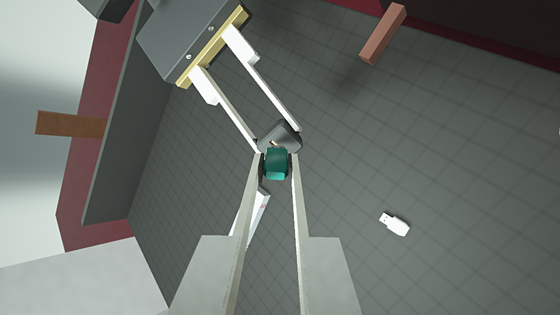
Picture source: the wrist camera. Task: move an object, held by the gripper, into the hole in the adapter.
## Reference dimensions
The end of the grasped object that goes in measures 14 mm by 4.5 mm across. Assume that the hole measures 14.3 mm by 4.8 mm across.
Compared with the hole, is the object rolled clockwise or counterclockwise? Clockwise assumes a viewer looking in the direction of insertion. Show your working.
Across its tip, its midline runs from (268,147) to (285,148)
Matched to the hole, that would run from (271,141) to (282,153)
So it's rolled about 42° counterclockwise
So: counterclockwise

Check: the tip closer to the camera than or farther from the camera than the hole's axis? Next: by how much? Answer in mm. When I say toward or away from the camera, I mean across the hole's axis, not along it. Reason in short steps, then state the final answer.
Tip at (277,147), hole at (276,146)
Gap along the axis ≈ 9.5 mm
Pushed straight in, it lands at (277,143)
Its miss has a component of 2.9 px closer to the camera
Scale that way ≈ 1.08 px/mm
Offset = 2.9 / 1.08 = 2.7 mm
So: closer, 2.7 mm
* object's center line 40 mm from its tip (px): (275,170)
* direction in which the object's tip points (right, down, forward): [0.01, -0.41, 0.91]
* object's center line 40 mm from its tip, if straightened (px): (276,173)
